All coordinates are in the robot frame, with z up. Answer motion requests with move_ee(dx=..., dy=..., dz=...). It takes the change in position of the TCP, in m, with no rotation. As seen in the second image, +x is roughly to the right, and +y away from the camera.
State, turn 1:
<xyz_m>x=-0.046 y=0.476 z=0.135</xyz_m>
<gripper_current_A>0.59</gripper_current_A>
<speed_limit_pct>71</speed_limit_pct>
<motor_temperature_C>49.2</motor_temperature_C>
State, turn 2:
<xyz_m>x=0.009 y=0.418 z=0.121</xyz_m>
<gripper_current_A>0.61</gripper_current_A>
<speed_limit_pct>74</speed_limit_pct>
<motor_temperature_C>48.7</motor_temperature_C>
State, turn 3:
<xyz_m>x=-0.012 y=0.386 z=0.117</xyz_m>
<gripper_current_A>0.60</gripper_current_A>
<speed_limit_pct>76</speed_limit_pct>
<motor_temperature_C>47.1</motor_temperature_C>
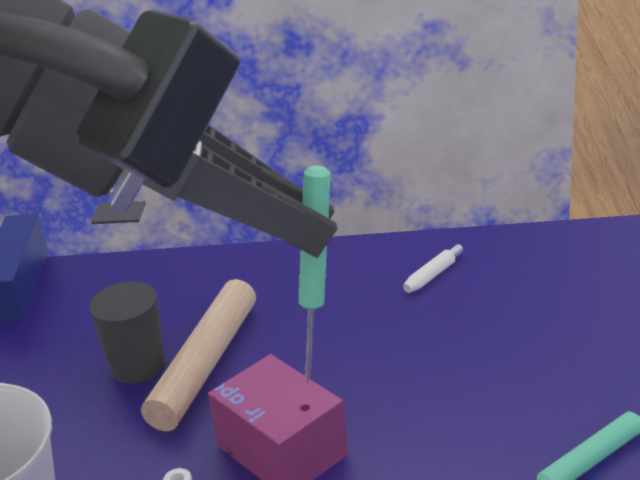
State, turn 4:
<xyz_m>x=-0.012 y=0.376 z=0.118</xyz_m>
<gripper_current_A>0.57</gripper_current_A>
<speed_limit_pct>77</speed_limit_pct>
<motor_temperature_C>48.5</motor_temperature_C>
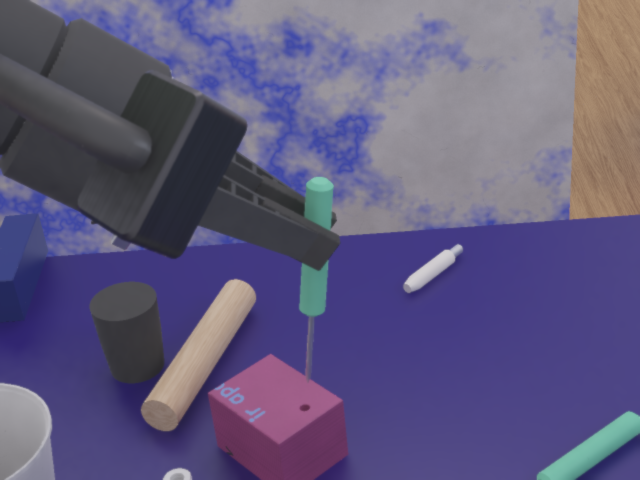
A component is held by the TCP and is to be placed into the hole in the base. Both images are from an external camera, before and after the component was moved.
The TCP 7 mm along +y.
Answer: move_ee(dx=0.000, dy=0.007, dz=0.000)
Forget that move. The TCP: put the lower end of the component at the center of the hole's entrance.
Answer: move_ee(dx=-0.003, dy=0.000, dz=-0.014)
